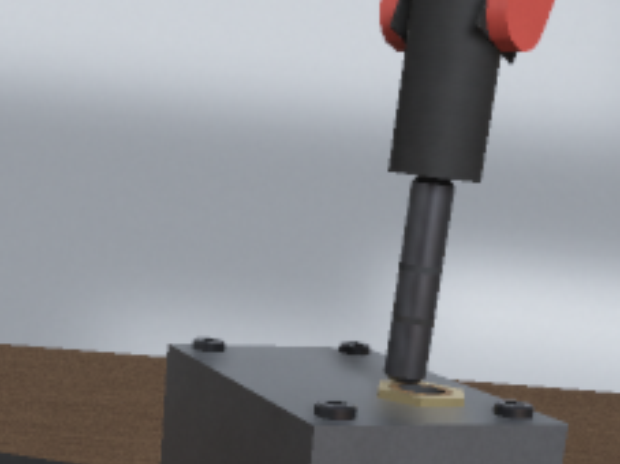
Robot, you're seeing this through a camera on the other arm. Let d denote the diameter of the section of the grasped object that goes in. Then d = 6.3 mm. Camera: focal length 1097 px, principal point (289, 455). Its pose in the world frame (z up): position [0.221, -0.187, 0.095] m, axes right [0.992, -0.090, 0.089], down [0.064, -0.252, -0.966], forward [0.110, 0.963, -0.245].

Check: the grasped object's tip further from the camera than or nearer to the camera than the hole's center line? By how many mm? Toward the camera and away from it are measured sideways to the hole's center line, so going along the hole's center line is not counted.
Hard to tell from this view: somewhere between 3.0 mm further and 13.0 mm further. I'd look again from closer, or from another side.
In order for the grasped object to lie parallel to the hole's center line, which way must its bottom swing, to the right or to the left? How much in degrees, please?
2 deg right
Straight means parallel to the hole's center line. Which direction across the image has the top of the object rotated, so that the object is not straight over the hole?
Right
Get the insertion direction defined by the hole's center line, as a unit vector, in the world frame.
[0.00, 0.00, -1.00]
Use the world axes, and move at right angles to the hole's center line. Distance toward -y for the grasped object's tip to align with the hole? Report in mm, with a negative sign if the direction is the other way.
5.1
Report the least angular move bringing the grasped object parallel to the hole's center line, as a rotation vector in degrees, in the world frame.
[-2, -2, 0]
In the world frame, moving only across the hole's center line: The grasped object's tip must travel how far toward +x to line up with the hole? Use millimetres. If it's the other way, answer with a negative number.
1.7
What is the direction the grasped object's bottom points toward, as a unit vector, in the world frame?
[-0.03, 0.03, -1.00]
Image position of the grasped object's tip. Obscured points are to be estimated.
(403, 380)
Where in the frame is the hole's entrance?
(421, 389)
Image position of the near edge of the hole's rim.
(421, 393)
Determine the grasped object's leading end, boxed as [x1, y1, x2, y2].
[389, 377, 418, 384]
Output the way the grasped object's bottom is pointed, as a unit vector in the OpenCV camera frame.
[-0.12, 0.96, 0.27]
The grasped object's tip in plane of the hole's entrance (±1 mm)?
Yes
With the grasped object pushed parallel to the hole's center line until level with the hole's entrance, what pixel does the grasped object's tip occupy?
(403, 382)
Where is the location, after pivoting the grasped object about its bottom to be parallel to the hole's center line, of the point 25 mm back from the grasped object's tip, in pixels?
(423, 211)
